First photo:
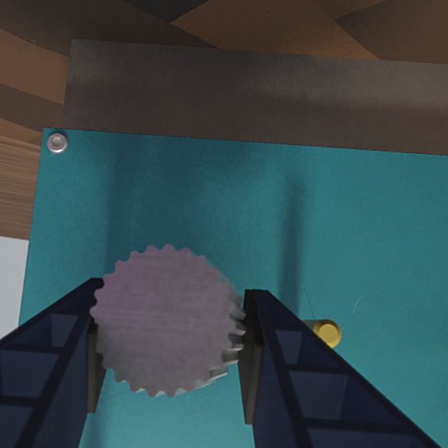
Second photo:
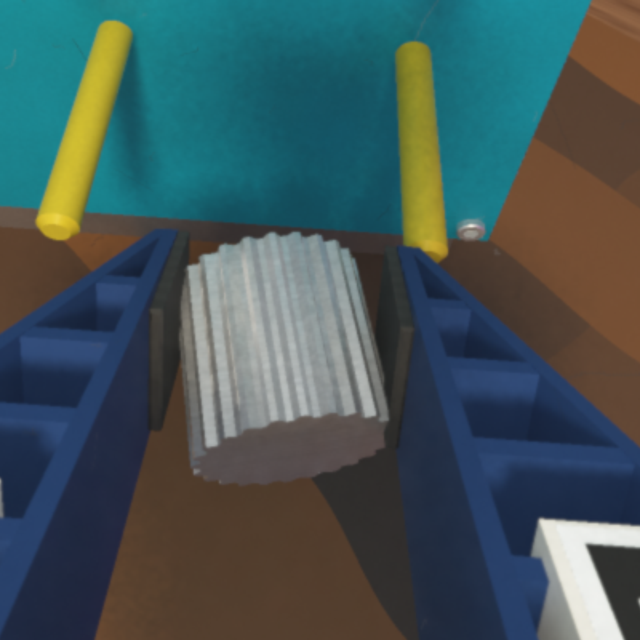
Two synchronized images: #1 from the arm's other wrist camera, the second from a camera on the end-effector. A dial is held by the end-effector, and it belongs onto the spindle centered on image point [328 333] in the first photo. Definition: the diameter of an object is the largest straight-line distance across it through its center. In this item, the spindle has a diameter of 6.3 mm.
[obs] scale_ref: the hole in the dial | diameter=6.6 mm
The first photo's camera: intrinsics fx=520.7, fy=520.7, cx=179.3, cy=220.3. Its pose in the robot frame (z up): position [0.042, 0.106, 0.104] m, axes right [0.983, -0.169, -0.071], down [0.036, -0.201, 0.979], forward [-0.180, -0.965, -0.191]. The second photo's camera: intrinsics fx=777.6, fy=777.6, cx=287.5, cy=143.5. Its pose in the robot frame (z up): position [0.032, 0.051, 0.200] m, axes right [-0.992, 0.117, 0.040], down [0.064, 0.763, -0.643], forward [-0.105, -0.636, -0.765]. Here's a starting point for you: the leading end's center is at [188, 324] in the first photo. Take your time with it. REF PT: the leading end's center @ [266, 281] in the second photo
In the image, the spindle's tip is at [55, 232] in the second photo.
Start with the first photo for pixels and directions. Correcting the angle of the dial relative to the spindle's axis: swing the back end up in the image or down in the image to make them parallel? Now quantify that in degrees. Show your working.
Leading end at [188, 324]
20 mm back along its center line: [165, 319]
If it were straight, that would be at [191, 324]
The difference has a component of 5.3 px up in the image
At about 5.9 px/mm, that's 5.3 / 5.9 = 0.9 mm
Its back end leans asin(0.9 / 20) = 3° that way, so its leading end points down in the image
Answer: down, 3 deg

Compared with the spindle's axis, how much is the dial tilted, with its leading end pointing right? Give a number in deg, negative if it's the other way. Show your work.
Leading end at [188, 324]
20 mm back along its center line: [165, 319]
If it were straight, that would be at [191, 324]
The difference has a component of 25.8 px left
At about 5.79 px/mm, that's 25.8 / 5.79 = 4.5 mm
Its back end leans asin(4.5 / 20) = 13° that way, so its leading end points right
Answer: 13

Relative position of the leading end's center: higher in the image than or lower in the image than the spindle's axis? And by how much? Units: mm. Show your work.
Leading end at [188, 324], spindle at [328, 333]
Gap along the axis ≈ 5.7 mm
Pushed straight on, it lands at [187, 324]
Its miss has a component of 9.6 px up in the image
Scale that way ≈ 4.64 px/mm
Offset = 9.6 / 4.64 = 2.1 mm
Answer: higher, 2.1 mm
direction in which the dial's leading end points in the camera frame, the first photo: [0.22, 0.23, 0.95]
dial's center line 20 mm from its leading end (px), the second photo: [290, 424]
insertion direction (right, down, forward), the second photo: [0.06, -0.76, 0.64]
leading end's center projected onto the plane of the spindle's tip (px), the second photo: [269, 247]
